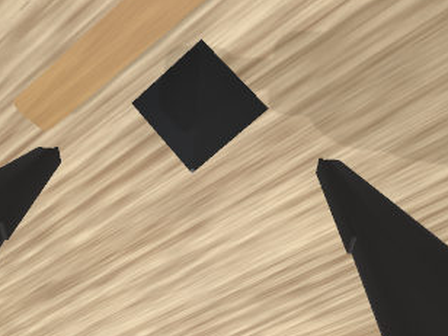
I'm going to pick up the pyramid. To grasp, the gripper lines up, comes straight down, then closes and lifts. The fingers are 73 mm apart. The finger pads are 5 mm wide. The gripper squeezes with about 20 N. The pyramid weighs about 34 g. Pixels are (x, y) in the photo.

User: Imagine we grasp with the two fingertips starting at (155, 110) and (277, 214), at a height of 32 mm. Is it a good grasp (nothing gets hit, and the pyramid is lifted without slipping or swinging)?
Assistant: Yes.
